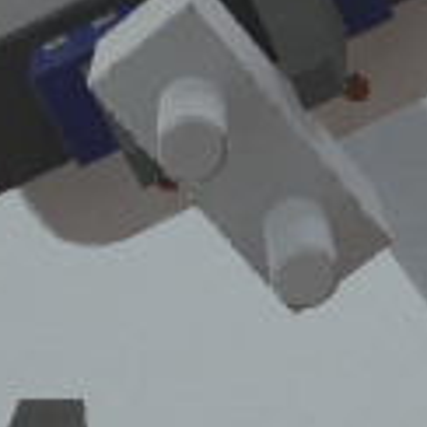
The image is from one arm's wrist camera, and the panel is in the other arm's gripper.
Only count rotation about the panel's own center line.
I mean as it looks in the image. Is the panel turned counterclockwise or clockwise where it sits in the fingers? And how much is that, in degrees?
Counterclockwise, 14.2°

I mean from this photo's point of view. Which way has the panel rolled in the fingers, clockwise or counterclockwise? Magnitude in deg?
Counterclockwise, 14.2°

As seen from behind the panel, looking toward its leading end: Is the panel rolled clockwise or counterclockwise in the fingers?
Clockwise

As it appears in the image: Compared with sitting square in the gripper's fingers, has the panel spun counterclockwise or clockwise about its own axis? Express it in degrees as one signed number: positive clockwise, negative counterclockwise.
-14.2
